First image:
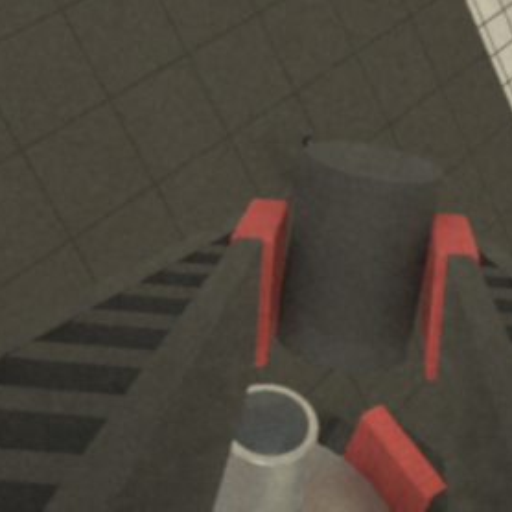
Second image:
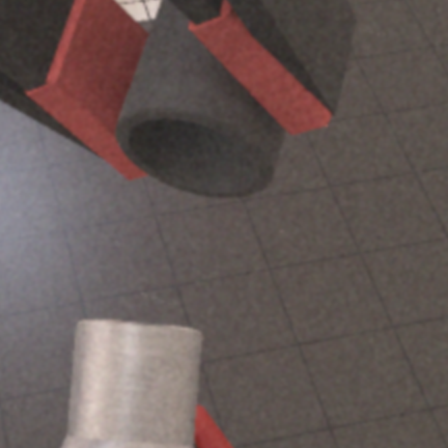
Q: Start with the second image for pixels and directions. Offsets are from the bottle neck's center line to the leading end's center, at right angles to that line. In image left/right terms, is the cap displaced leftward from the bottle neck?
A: No
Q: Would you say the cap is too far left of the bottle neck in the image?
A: No
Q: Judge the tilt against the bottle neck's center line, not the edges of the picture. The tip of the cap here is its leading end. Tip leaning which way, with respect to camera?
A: Toward the camera.
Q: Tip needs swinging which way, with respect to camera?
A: Away from the camera.
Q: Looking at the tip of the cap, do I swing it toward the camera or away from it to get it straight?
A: Away
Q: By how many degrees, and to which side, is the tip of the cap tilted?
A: 12.6° to the left
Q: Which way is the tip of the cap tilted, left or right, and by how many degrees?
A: Left, 12.6 degrees
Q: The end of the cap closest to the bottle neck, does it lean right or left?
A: It leans left.
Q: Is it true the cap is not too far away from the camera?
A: Yes
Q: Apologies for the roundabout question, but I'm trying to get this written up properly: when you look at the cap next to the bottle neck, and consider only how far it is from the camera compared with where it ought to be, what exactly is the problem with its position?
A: It's too close to the camera
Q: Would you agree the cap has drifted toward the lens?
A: Yes
